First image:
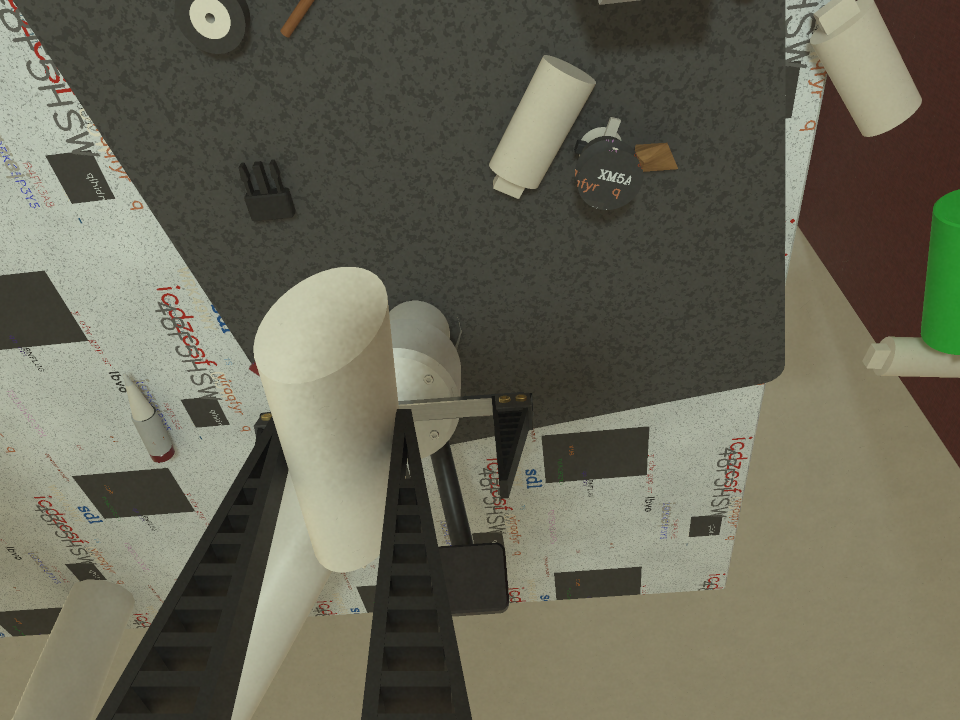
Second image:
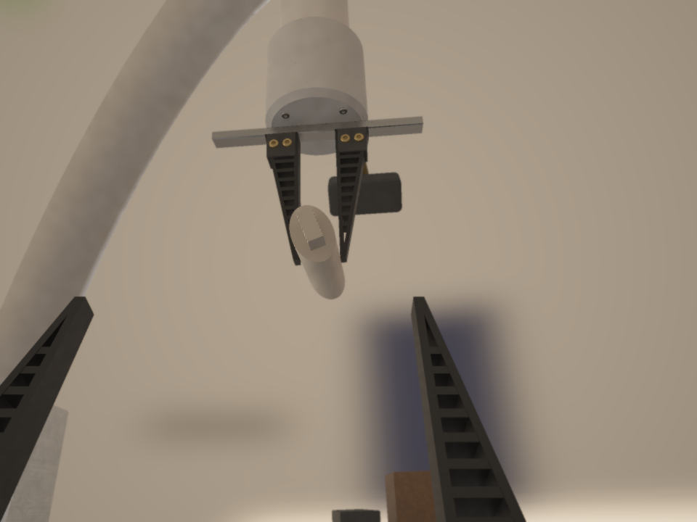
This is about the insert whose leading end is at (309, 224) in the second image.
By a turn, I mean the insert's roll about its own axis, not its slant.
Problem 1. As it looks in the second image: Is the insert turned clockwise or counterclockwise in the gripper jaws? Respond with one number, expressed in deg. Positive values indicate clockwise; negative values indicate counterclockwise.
-20
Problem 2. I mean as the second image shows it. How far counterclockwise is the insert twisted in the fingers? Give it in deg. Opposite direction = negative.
20
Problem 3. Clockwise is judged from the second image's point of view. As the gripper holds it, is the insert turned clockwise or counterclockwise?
counterclockwise
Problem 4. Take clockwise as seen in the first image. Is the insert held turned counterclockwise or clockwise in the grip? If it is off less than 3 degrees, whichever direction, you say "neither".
clockwise
